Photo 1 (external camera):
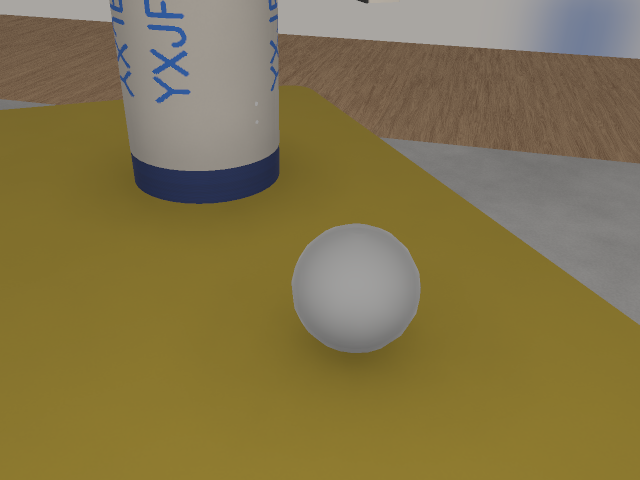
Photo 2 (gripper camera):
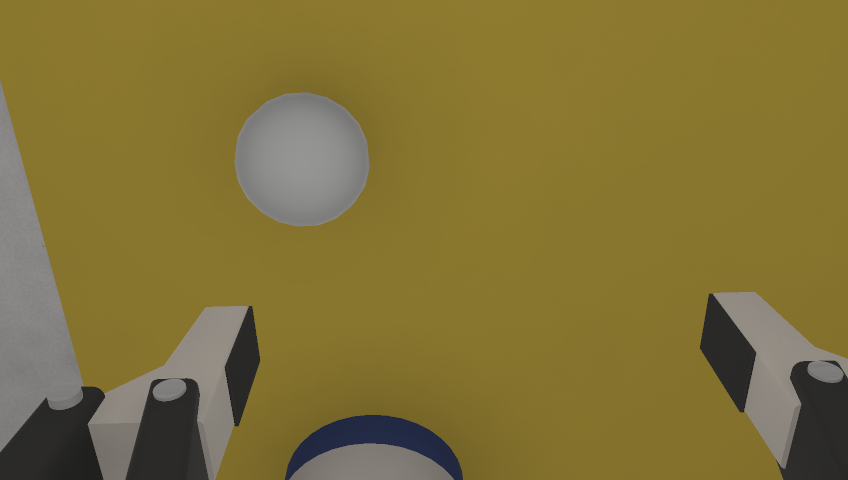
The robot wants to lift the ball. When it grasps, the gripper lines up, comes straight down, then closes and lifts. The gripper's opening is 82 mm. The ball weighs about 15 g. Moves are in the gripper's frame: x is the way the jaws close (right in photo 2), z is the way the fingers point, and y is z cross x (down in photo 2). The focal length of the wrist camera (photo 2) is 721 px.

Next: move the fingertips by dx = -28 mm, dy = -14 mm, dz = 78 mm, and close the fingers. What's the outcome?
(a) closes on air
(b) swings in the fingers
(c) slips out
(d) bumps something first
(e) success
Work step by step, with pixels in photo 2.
Open fingertips: (201, 135) and (503, 127)
Their height above the table: 16 mm
Way in: clear.
The fingers overlap it by 20 mm from their tips.
Width at the pads: 35 mm
Once gripped, the pads press on it head-on.
Weight: about 15 g
Center of mass: (303, 160), 7 mm horizontally from the middle of where it's gripped
The pads can hold that.
Answer: e

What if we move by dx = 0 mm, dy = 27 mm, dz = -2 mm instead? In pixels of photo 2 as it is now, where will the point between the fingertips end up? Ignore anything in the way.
(479, 447)

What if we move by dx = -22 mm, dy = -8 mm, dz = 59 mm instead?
(375, 176)

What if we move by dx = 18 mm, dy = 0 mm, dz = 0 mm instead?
(581, 322)

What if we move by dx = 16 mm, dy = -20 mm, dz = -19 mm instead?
(603, 280)

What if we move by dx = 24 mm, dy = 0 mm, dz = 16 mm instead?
(592, 281)

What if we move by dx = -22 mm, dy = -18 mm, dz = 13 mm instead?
(359, 213)
